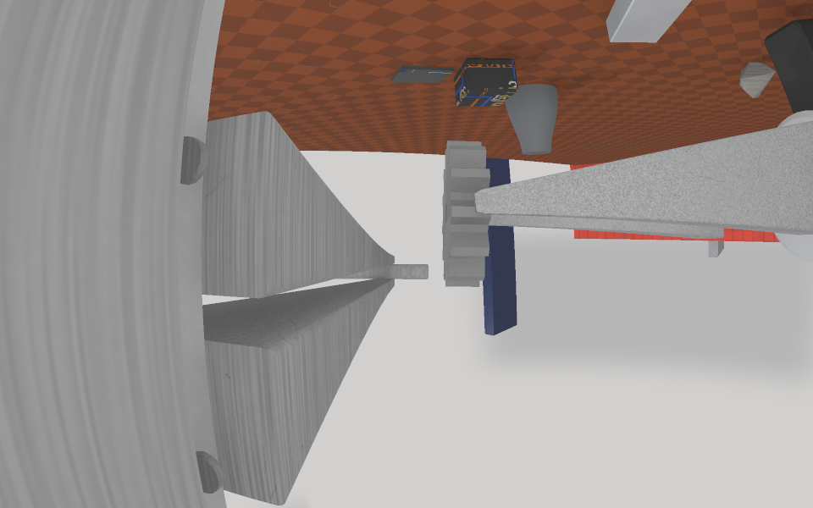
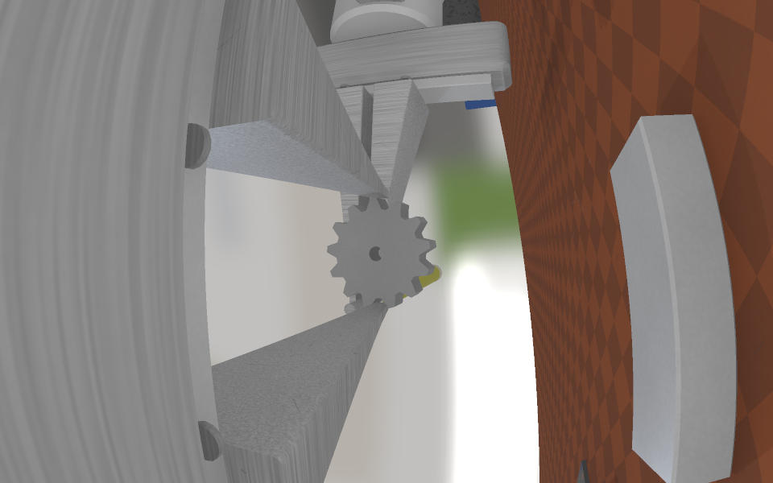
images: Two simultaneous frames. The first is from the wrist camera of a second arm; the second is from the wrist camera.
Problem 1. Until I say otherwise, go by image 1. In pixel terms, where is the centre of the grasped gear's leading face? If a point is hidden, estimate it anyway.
(446, 213)
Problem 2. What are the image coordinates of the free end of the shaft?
(428, 271)
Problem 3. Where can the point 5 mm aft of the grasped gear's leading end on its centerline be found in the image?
(463, 213)
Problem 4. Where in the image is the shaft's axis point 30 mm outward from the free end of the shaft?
(511, 271)
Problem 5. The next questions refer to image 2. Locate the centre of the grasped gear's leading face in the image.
(385, 252)
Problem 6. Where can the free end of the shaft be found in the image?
(349, 309)
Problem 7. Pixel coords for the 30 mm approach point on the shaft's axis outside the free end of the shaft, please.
(314, 324)
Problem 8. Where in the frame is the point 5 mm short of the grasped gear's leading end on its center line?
(380, 253)
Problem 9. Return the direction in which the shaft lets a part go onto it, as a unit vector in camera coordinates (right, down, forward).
[0.34, -0.02, 0.94]
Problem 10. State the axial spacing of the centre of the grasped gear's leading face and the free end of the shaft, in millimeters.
5
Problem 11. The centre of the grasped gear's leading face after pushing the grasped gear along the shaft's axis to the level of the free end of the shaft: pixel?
(389, 251)
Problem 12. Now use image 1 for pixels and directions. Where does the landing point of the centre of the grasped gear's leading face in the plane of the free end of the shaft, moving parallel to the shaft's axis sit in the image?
(430, 213)
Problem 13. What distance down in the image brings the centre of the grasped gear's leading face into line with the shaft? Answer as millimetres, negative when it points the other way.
19
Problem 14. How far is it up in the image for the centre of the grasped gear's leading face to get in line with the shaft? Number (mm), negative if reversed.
-19
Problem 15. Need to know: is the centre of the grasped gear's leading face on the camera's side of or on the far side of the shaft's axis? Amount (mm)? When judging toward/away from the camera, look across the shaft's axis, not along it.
26 mm to the camera's side
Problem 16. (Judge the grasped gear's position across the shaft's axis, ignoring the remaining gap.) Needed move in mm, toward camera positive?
-26 mm
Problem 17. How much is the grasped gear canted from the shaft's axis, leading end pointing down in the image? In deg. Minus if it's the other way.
-1
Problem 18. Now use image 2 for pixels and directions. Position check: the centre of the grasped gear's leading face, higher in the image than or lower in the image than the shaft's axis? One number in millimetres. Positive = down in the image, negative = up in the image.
-18
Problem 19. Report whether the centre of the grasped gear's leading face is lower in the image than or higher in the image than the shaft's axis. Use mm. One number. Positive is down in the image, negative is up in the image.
-18
